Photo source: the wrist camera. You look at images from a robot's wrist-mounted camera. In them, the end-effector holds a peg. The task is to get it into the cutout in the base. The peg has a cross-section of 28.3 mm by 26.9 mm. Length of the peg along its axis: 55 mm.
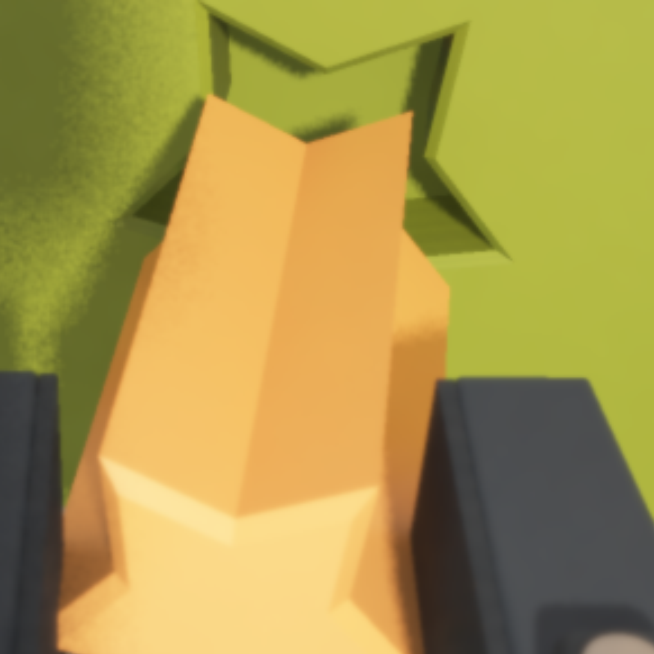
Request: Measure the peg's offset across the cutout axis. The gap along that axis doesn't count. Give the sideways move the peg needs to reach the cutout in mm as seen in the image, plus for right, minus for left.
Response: +0.8 mm
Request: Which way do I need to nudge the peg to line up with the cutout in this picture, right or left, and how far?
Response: Right, 0.8 mm
